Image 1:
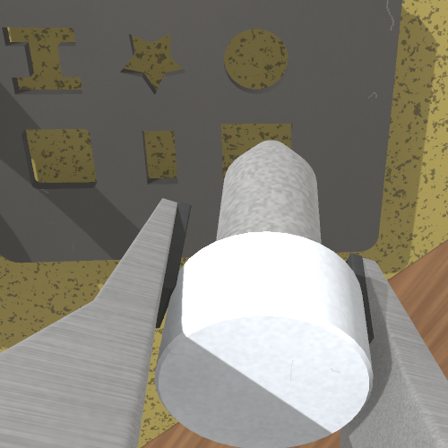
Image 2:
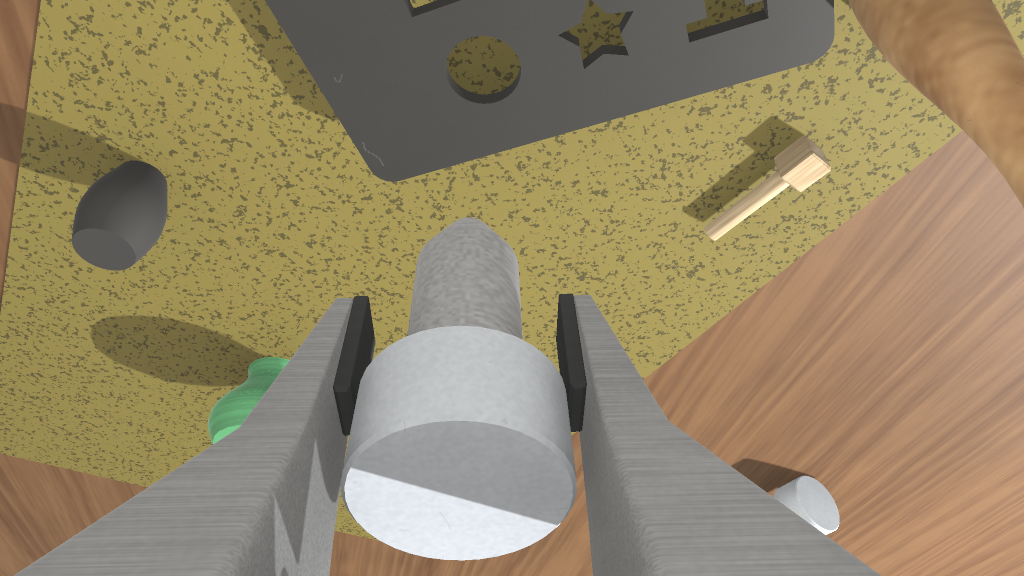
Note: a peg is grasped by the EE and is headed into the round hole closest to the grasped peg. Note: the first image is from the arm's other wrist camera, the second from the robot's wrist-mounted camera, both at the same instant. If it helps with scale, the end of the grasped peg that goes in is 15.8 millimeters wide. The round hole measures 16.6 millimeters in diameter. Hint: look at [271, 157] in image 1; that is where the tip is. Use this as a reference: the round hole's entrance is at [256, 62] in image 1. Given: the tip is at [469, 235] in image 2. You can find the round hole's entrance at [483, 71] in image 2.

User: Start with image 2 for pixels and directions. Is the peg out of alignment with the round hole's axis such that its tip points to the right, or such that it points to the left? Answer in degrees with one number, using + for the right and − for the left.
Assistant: -0.7
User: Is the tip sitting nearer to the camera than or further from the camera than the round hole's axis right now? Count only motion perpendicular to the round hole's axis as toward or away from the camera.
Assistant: nearer
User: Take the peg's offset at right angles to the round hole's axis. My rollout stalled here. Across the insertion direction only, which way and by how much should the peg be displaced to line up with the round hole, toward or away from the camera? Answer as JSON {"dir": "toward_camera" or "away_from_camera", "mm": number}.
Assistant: {"dir": "away_from_camera", "mm": 2.0}
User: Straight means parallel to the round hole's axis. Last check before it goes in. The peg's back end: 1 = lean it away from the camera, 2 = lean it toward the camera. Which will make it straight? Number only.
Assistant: 1
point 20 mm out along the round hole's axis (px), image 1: [260, 86]
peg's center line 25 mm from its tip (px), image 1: [268, 245]
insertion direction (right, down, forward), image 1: [-0.11, -0.49, 0.87]
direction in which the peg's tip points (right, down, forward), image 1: [-0.03, -0.61, 0.79]
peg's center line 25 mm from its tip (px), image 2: [465, 336]
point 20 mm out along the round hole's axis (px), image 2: [480, 124]
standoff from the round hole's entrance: 54.8 mm
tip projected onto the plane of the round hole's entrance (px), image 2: [478, 62]
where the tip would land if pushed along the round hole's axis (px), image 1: [257, 71]
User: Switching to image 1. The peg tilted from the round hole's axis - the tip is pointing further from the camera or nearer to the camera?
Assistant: nearer
